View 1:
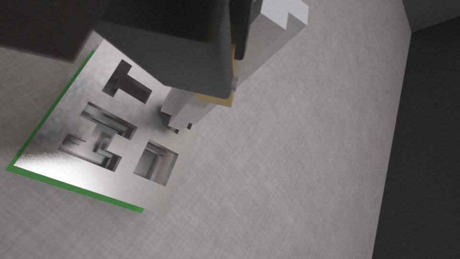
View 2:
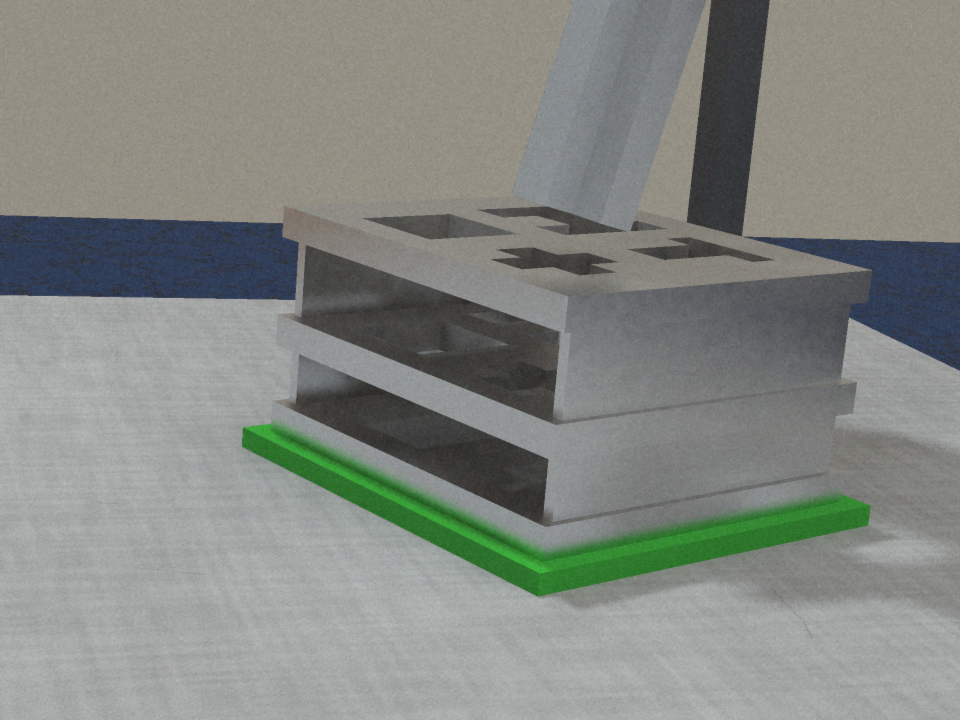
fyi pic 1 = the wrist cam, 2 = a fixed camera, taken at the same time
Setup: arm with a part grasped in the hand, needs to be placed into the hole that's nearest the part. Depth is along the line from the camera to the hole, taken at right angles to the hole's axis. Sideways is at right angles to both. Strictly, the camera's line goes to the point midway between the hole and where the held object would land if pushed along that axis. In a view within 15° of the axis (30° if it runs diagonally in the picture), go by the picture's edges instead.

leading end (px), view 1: [180, 112]
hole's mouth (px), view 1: [178, 115]
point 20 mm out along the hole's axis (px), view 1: [191, 111]
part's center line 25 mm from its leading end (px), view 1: [191, 99]
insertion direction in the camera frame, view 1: [-0.65, 0.12, 0.75]
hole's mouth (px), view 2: [555, 260]
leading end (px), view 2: [569, 212]
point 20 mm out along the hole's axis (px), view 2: [564, 169]
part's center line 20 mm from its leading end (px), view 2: [598, 123]
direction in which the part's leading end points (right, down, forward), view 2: [-0.30, 0.95, 0.11]
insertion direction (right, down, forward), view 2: [-0.08, 0.97, 0.24]
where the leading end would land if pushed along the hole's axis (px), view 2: [565, 258]
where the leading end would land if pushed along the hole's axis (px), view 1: [173, 114]
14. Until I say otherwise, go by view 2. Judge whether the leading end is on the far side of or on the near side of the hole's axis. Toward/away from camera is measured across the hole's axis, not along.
far side
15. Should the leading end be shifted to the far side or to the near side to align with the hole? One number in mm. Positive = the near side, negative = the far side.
+3.8
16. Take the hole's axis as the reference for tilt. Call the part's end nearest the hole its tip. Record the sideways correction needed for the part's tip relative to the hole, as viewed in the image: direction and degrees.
Right, 13°
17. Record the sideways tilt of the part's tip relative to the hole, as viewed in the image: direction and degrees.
Left, 13°
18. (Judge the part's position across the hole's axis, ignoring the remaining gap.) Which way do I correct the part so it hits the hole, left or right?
left
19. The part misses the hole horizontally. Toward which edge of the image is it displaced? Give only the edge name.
right
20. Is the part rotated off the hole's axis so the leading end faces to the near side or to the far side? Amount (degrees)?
8° to the near side
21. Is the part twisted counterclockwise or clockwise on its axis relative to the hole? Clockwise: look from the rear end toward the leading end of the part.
counterclockwise
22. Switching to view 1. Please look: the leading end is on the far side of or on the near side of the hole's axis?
near side
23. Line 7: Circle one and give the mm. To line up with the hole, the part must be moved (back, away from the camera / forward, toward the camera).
Back, away from the camera, 3.7 mm
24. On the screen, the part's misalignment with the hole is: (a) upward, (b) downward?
(a) upward
